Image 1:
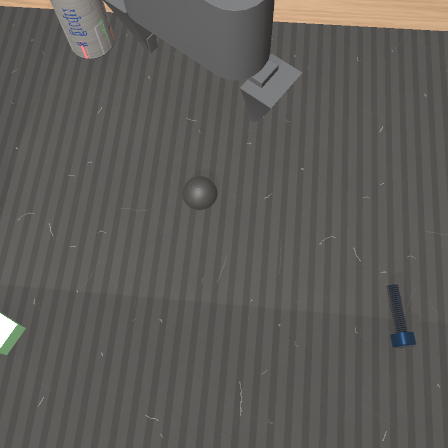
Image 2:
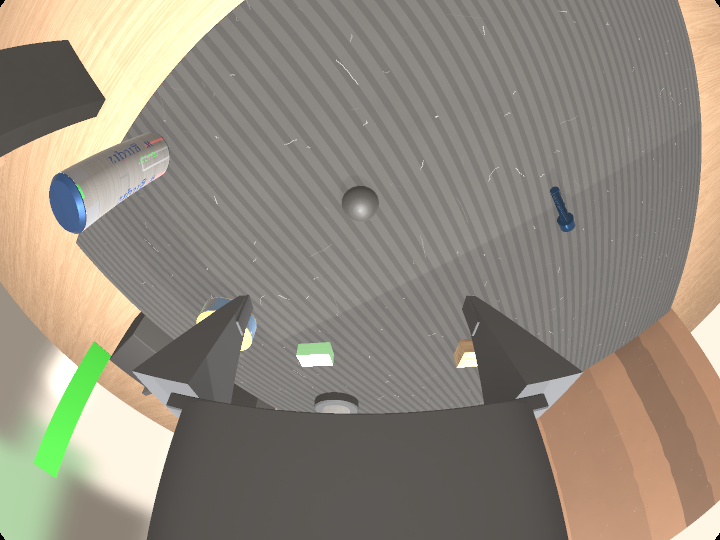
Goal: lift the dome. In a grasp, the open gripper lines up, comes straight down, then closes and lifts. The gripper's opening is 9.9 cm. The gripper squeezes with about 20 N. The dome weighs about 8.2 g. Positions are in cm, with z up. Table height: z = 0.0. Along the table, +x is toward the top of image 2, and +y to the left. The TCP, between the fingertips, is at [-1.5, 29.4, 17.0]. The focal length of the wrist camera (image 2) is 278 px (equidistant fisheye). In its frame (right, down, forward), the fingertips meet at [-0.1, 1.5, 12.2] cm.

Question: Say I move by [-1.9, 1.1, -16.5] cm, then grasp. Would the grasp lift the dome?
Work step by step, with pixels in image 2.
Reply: Open fingertips: [297, 202] and [397, 202]
Their height above the table: 0.5 cm
Way in: clear.
The fingers overlap it by 1.3 cm from their tips.
Width at the pads: 3.4 cm
Once gripped, the pads press on it about 20° from head-on.
Weight: about 8.2 g
Center of mass: [360, 205], 0.4 cm horizontally from the middle of where it's gripped
The pads can hold that.
Answer: Yes.

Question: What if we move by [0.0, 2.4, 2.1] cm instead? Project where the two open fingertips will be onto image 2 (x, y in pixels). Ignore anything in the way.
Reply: [191, 331] and [421, 339]

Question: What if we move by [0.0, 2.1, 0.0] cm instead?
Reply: [213, 300] and [421, 303]

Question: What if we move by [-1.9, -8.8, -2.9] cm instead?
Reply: [424, 292] and [557, 289]

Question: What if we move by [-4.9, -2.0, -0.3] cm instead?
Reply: [307, 359] and [471, 355]

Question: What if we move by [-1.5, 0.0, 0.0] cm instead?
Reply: [258, 322] and [456, 323]

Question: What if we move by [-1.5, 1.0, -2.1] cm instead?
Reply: [251, 295] and [429, 296]

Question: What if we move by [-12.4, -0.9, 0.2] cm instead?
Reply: [307, 416] and [432, 415]

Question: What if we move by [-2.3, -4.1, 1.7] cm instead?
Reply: [339, 363] and [529, 352]
